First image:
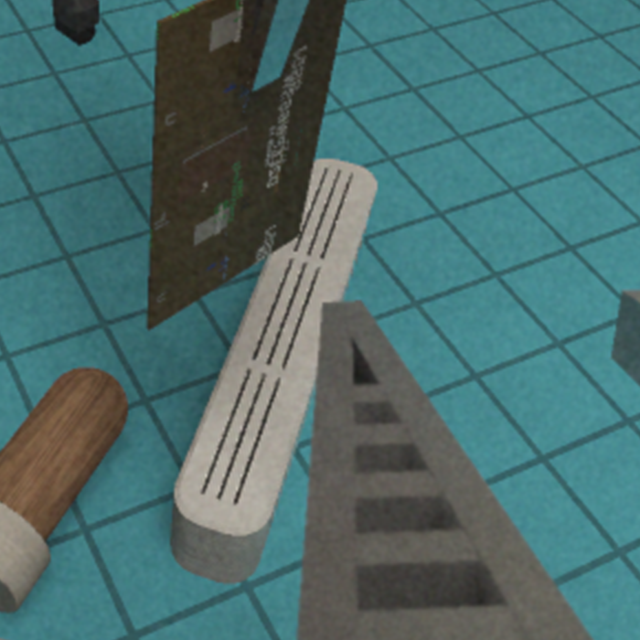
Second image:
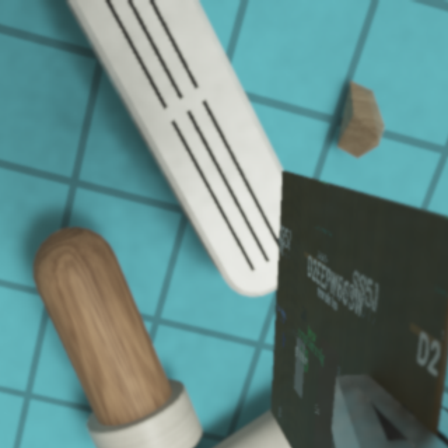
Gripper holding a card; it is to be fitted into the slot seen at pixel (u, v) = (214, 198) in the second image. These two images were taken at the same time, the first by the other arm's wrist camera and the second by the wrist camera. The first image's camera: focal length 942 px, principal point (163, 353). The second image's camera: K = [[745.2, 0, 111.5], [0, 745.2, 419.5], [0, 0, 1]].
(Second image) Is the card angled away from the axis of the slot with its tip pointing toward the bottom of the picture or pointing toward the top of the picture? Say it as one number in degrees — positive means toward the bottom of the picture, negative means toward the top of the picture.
1

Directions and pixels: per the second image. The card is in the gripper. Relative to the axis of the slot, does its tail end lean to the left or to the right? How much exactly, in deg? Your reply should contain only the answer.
0 deg

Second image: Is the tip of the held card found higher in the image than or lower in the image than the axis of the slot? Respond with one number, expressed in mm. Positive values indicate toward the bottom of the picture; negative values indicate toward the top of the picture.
13

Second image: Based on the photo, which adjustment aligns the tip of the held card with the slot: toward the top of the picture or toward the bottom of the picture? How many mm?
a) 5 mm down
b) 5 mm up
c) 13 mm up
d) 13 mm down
c

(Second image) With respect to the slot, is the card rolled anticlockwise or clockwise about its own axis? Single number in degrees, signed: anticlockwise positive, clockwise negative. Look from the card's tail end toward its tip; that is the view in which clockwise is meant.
-30

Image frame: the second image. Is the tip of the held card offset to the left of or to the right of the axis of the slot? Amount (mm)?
right, 3 mm

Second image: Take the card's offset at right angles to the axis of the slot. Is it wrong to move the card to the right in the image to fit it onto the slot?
Yes

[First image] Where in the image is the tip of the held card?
(226, 280)

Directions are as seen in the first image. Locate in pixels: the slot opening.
(227, 427)

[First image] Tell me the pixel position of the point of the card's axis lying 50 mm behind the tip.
(245, 126)

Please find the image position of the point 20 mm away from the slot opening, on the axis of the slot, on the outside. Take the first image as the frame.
(232, 393)

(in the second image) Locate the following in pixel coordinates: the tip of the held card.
(277, 297)

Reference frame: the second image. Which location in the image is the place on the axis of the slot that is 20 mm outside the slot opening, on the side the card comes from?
(223, 205)

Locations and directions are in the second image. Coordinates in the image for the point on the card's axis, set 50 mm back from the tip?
(342, 366)

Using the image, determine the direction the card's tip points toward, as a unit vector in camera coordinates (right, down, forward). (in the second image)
[0.00, -0.37, 0.93]

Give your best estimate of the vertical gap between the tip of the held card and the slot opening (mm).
85 mm

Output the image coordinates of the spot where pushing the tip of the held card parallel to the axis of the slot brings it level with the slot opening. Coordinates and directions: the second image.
(222, 238)

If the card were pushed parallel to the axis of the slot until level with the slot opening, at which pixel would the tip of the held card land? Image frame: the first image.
(205, 453)
